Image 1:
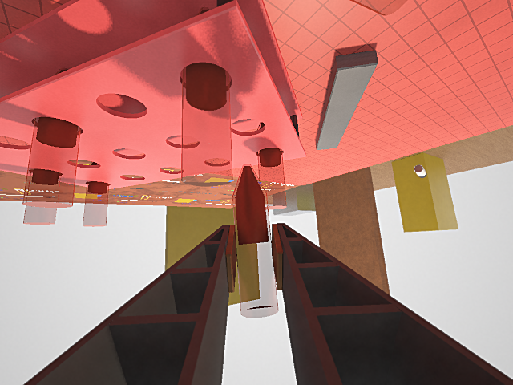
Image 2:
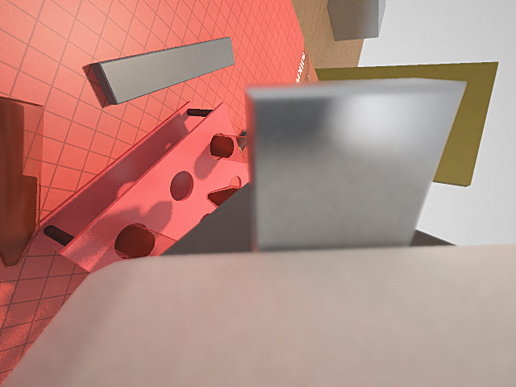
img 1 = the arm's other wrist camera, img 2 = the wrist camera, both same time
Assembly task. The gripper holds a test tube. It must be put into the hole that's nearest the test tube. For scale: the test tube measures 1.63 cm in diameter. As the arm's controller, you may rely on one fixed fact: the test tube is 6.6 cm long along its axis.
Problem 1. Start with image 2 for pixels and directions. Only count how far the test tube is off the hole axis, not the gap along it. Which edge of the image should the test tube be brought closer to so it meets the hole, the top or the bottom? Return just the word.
top
